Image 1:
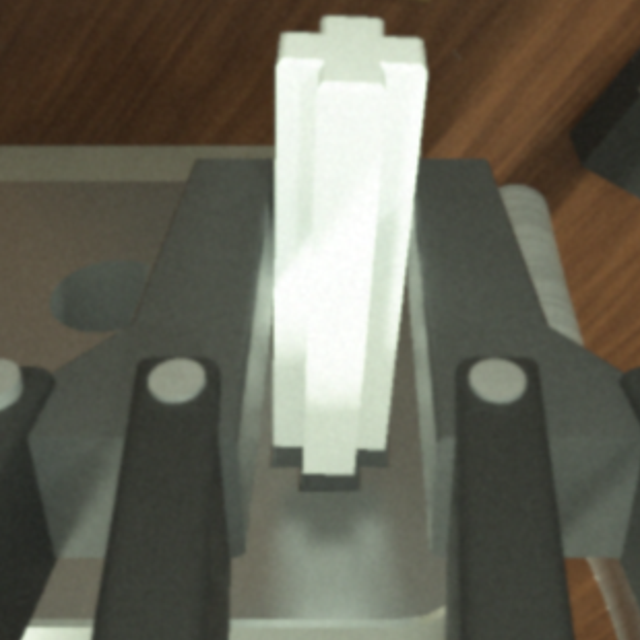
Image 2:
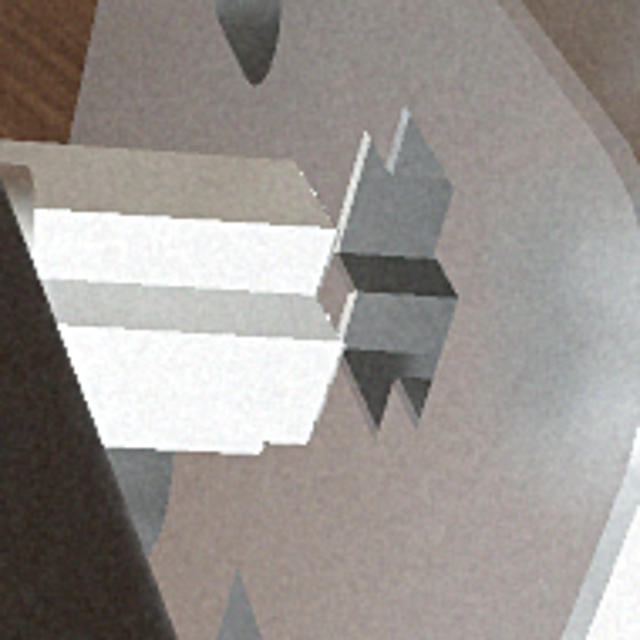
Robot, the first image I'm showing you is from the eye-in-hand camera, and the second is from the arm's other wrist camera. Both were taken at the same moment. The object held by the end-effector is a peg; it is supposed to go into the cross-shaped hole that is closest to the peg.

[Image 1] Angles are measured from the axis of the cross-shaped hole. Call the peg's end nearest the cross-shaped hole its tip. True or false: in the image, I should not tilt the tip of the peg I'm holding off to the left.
True
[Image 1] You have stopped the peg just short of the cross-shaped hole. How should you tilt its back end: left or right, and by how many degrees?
Left, 3°
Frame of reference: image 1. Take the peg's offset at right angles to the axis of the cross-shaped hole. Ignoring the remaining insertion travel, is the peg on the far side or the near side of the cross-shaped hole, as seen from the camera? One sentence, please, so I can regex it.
It is on the near side.
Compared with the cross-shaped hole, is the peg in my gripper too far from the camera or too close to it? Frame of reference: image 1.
It's too close to the camera.
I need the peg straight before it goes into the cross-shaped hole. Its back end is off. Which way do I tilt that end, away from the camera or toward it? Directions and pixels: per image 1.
Away from the camera.
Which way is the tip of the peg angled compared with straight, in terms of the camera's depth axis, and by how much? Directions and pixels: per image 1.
Away from the camera, 5°
